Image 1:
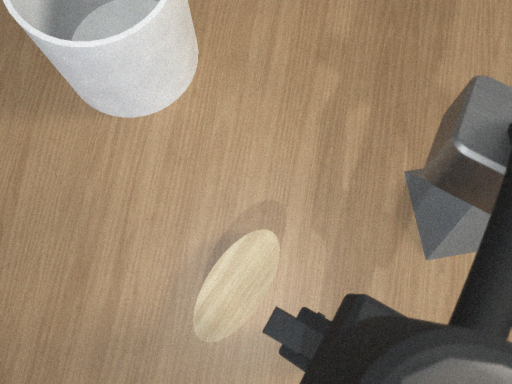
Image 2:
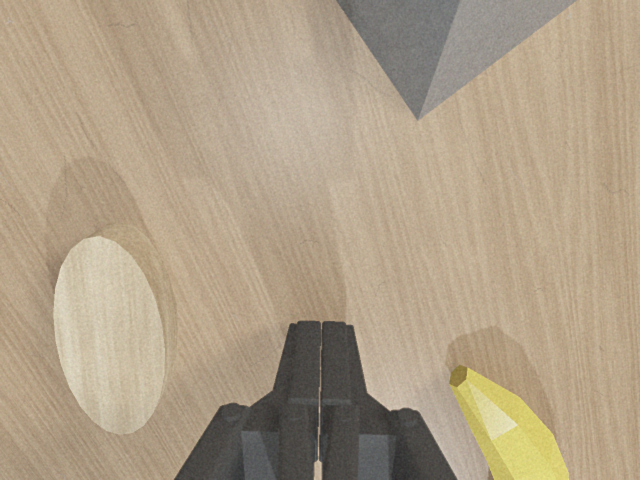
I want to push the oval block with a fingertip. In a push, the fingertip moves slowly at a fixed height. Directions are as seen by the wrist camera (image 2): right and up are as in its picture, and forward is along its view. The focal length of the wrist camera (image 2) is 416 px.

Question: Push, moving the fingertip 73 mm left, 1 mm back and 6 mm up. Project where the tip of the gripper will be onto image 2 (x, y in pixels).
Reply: (106, 332)

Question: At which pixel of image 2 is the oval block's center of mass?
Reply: (119, 333)

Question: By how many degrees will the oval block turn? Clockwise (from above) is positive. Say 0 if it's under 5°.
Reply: 0
